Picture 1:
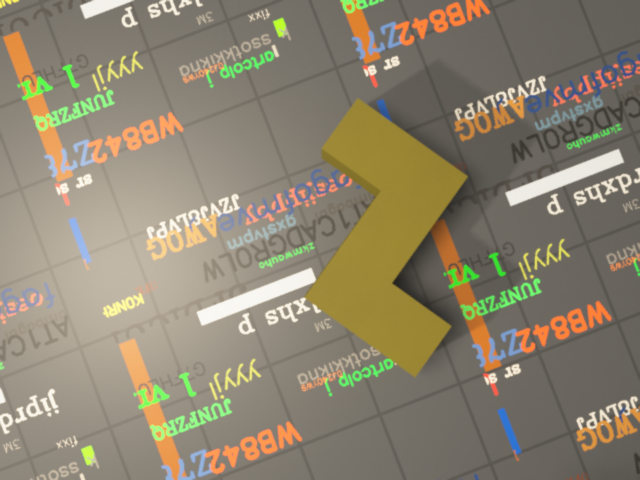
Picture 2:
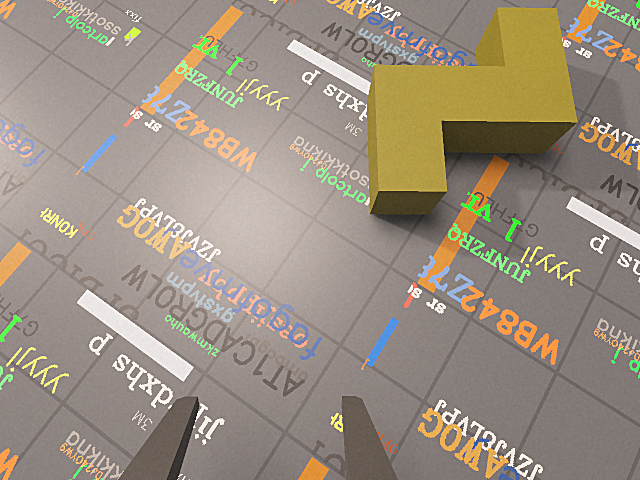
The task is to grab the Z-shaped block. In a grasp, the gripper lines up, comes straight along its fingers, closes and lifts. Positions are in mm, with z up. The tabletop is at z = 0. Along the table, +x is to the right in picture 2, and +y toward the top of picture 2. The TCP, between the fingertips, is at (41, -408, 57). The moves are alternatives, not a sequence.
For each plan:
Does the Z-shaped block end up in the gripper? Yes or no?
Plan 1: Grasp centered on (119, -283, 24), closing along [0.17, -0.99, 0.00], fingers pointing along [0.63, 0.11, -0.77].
Yes
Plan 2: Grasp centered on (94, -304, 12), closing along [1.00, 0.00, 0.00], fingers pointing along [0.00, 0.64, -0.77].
Yes
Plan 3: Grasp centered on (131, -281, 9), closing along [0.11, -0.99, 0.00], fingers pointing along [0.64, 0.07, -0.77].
Yes
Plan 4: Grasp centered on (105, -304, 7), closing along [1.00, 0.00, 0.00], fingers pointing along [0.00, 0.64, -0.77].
No
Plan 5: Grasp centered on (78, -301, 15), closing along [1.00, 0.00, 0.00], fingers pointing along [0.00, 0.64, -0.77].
No
